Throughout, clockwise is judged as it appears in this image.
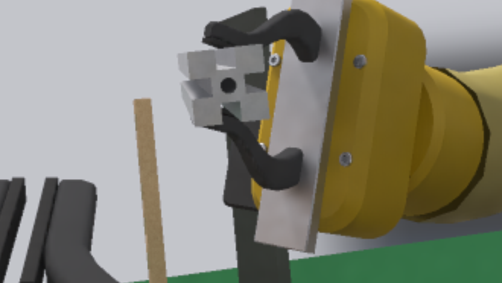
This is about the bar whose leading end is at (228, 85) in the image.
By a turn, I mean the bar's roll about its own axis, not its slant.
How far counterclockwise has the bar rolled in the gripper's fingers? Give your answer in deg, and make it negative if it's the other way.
+16
